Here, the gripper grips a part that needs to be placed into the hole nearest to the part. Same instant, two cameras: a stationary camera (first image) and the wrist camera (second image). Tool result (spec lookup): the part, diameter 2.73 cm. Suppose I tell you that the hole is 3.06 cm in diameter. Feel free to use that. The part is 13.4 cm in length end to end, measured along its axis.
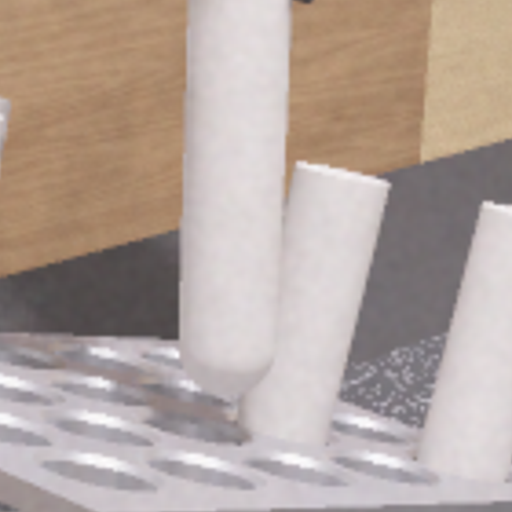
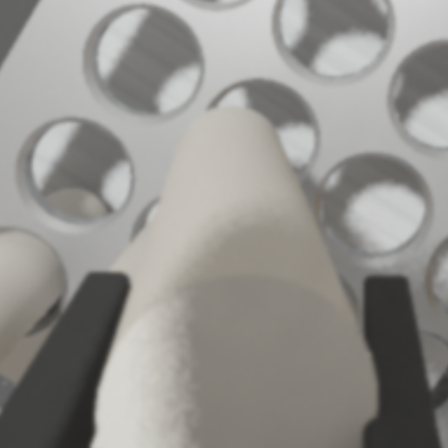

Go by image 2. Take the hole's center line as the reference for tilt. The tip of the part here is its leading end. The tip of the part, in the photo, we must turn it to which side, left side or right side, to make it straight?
right
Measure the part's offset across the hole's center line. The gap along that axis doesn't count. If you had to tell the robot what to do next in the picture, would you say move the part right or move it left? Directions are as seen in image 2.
I'd say move it right.
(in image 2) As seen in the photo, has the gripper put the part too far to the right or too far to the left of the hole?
It has put it too far to the left.
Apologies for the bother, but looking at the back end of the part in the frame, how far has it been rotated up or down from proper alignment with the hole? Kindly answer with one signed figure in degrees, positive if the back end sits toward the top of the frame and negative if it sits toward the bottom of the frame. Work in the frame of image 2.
+3°
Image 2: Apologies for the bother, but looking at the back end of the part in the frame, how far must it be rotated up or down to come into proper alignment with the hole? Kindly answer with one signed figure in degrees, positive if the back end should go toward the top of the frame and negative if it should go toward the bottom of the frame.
-3°
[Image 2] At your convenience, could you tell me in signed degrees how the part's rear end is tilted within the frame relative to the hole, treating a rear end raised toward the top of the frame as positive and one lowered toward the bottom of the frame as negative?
+3°
